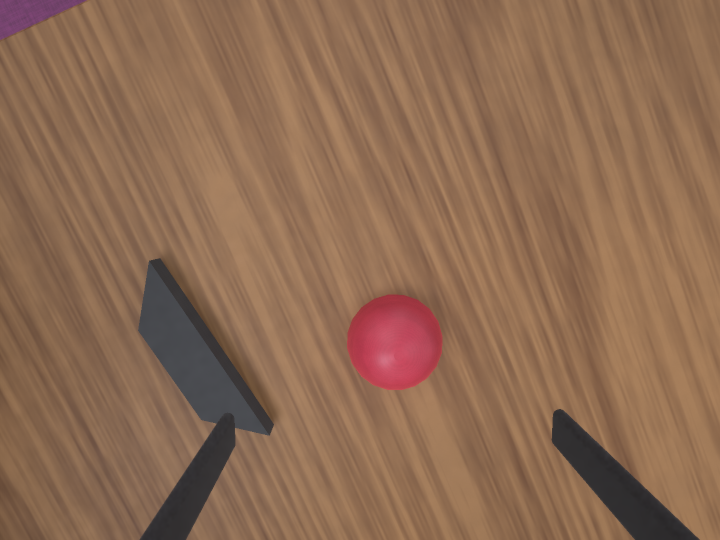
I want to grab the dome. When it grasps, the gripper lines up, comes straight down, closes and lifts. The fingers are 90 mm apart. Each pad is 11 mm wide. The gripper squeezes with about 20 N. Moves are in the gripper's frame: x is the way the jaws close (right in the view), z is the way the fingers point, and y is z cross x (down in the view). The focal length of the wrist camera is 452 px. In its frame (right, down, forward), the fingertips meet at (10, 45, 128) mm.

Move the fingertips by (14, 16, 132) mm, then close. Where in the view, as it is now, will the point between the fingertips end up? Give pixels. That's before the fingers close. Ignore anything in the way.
(399, 347)

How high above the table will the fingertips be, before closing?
7 mm

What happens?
It's held firmly, and lifts cleanly.

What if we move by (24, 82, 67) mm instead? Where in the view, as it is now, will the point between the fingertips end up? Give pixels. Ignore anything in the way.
(433, 530)

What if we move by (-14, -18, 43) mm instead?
(347, 329)

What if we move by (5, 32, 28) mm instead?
(400, 477)

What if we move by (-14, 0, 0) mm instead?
(344, 429)

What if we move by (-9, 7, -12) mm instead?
(361, 478)

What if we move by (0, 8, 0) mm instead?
(393, 454)

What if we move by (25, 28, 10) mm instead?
(469, 496)
